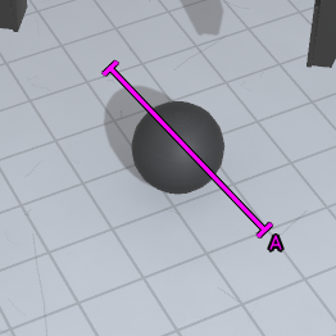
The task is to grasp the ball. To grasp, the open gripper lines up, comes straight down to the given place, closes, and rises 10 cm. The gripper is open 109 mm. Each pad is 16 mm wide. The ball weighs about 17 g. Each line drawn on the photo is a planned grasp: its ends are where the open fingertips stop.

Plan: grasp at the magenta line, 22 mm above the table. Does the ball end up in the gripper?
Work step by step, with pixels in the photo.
Open fingertips: (110, 68) and (264, 230)
Way in: clear.
The fingers overlap it by 15 mm from their tips.
Width at the pads: 36 mm
Once gripped, the pads press on it about 10° from head-on.
Weight: about 17 g
Center of mass: (177, 147), 1 mm horizontally from the middle of where it's gripped
The pads can hold that.
Answer: Yes
